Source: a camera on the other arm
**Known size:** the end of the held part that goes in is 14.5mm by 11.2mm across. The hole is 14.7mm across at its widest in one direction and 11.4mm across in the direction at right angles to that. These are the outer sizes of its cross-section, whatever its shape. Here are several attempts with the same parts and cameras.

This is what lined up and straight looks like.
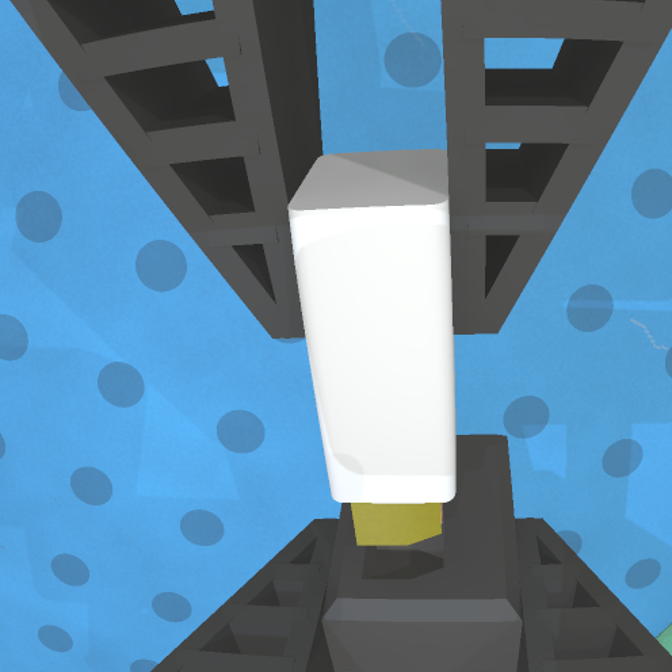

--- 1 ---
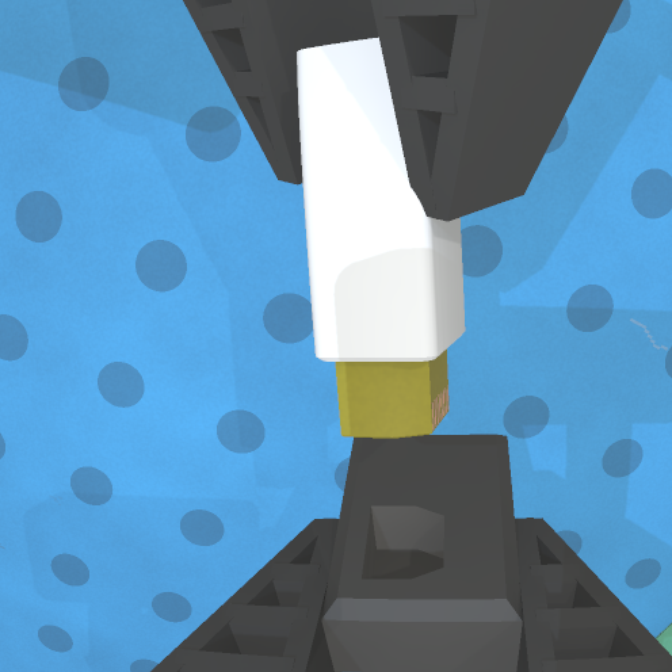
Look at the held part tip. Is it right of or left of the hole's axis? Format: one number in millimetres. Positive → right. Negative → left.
+0.6
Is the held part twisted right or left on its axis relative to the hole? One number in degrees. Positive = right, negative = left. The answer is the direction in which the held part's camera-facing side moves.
-11
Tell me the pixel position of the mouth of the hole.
[405, 540]
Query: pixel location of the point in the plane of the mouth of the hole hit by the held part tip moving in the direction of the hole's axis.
[408, 524]
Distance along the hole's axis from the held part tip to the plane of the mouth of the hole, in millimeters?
19.5 mm
